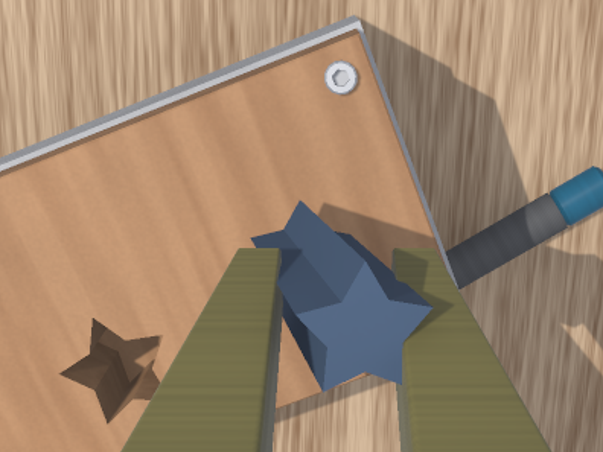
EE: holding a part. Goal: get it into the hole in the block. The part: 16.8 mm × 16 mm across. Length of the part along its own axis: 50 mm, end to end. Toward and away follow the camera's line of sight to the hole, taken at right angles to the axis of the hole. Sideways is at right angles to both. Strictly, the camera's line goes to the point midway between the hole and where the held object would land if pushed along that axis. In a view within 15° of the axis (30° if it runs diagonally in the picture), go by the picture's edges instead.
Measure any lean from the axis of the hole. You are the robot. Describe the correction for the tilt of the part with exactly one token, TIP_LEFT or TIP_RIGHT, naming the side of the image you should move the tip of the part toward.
TIP_RIGHT
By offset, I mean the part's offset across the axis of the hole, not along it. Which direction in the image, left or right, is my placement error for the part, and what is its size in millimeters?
Right, 21.6 mm
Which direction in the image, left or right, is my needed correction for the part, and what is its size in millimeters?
Left, 21.6 mm
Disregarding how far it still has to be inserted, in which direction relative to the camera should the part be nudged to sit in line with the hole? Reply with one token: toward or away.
away
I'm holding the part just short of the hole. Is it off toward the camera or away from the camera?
It's off toward the camera.
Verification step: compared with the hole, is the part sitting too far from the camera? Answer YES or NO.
NO
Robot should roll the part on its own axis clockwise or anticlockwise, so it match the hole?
anticlockwise
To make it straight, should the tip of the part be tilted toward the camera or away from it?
The tip should be tilted 7° toward the camera.
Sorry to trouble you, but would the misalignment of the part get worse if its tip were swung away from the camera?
Yes
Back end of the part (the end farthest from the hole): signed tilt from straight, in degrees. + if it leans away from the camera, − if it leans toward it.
-7°
